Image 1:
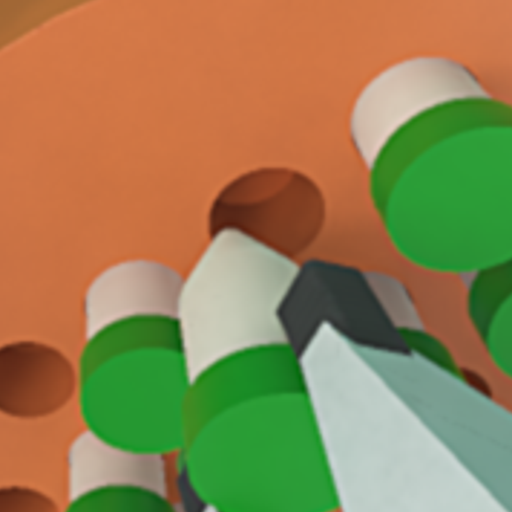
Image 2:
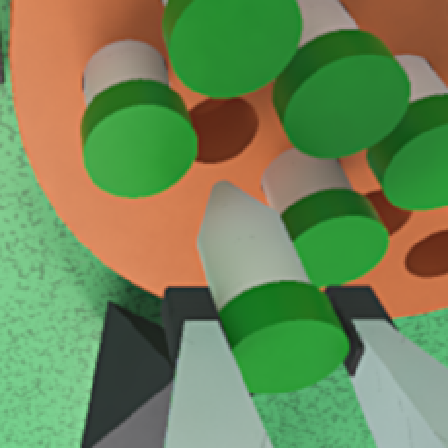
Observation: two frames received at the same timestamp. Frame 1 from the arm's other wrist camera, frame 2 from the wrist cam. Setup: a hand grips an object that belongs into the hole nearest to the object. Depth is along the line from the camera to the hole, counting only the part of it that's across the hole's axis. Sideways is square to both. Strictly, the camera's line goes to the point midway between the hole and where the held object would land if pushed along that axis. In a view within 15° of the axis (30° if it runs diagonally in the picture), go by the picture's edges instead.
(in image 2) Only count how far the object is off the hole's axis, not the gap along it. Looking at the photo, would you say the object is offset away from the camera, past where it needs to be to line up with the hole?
Yes
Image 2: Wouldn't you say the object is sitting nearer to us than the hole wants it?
No
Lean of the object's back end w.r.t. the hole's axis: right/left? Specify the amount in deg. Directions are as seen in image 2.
1.5° right
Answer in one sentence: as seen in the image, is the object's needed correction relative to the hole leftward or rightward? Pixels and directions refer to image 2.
Its needed correction is rightward.
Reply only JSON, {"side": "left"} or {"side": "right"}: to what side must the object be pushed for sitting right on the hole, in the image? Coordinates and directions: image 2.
{"side": "right"}
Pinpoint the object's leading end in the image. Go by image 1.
(229, 241)
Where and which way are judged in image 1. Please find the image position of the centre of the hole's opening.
(266, 218)
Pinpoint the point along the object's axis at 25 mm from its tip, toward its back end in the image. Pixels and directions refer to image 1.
(249, 330)
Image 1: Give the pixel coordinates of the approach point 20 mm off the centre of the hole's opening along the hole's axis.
(286, 278)
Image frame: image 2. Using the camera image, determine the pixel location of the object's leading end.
(221, 188)
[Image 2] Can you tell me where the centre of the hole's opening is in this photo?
(217, 131)
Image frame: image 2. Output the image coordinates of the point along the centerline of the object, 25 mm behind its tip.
(247, 257)
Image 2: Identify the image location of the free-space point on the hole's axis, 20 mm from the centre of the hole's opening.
(234, 179)
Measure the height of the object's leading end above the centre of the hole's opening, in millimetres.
12
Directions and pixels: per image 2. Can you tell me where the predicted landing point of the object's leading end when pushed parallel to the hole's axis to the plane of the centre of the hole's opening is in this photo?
(212, 158)
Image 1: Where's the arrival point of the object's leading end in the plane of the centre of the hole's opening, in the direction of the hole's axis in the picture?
(220, 207)
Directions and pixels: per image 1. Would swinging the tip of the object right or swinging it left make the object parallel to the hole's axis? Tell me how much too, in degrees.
1.0° left
